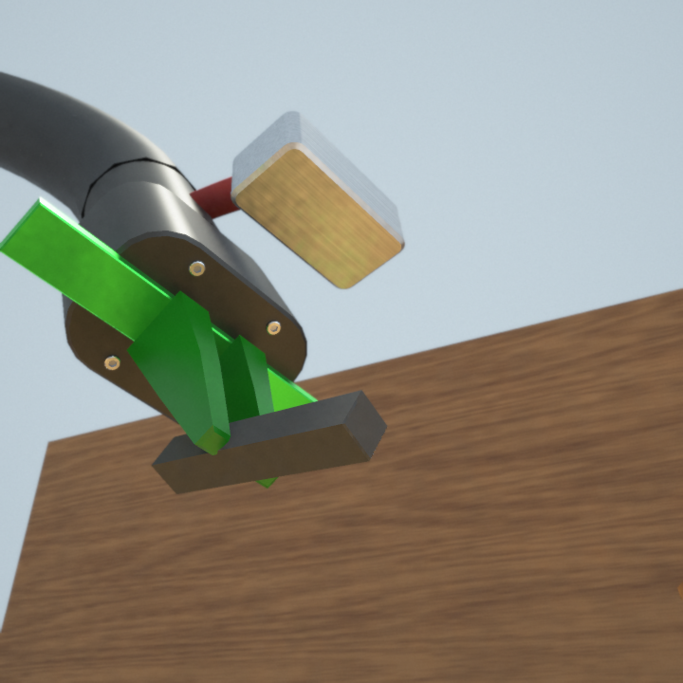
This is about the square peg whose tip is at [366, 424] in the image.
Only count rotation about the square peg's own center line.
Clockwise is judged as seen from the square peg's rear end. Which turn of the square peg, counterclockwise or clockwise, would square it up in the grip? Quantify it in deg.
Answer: clockwise, 18.4°
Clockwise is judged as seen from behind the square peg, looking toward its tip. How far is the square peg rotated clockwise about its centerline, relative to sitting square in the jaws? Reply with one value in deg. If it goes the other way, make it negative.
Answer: -18.4
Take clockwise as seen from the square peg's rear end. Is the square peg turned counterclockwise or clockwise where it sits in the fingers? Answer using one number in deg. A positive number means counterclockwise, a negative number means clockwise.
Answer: +18.4
